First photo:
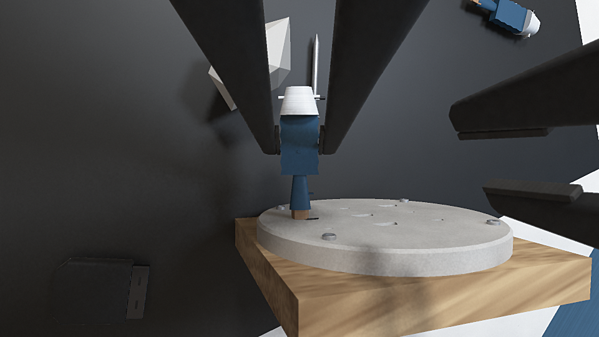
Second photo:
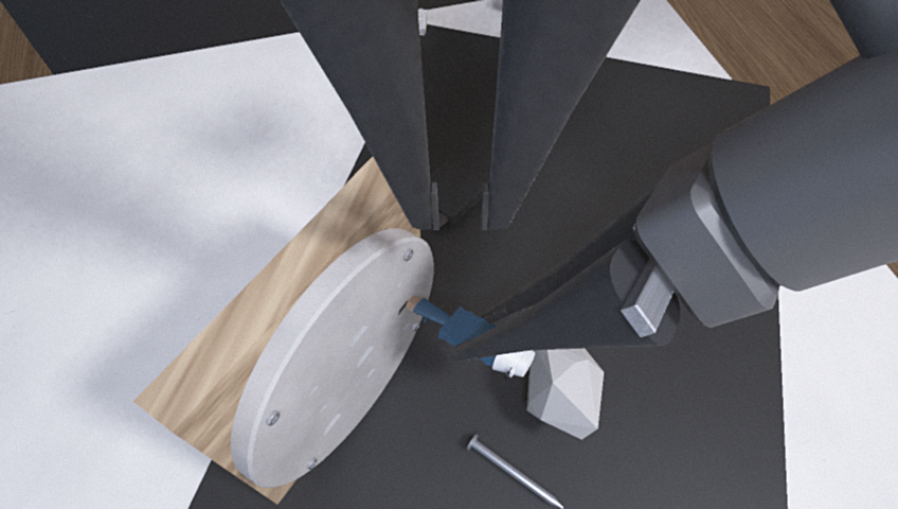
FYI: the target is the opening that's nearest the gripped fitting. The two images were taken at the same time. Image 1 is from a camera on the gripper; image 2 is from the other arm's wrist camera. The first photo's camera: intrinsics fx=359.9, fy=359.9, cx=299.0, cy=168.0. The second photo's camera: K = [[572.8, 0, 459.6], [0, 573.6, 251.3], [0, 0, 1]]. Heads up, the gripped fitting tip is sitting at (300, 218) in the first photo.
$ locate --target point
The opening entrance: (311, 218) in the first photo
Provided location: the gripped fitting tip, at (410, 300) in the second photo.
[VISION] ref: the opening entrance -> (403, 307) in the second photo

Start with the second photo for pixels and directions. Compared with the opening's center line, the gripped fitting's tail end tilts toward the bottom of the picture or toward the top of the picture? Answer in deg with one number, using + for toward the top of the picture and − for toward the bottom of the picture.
2
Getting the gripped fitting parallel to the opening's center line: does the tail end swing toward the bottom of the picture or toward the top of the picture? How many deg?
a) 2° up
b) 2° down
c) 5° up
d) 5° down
b
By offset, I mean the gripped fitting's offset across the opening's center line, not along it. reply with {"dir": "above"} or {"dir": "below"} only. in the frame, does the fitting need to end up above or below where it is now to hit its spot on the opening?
{"dir": "below"}
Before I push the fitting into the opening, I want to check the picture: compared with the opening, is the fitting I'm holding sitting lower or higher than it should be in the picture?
higher
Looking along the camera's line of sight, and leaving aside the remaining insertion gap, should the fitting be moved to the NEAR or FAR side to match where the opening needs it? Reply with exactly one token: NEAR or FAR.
NEAR
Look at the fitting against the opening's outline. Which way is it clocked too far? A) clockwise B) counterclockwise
A
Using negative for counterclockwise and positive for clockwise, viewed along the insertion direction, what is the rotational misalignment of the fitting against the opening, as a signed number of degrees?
+19°
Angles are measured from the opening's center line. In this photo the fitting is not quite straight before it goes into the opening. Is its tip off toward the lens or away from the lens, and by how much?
Away from the lens, 2°
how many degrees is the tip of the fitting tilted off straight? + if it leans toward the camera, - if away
-2°
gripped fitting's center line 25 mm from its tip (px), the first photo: (299, 170)
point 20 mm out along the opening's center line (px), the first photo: (311, 180)
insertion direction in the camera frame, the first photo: [0.00, 1.00, 0.06]
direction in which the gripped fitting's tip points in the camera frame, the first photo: [0.01, 0.99, 0.11]
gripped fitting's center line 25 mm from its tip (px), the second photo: (452, 323)
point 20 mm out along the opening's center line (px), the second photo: (436, 327)
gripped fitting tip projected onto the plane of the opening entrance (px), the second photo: (410, 300)
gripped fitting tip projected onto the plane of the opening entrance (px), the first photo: (300, 219)
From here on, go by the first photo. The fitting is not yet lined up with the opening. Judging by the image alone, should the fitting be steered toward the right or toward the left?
Toward the right
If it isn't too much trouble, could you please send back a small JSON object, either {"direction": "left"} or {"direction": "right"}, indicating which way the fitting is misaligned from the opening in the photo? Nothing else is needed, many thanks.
{"direction": "left"}
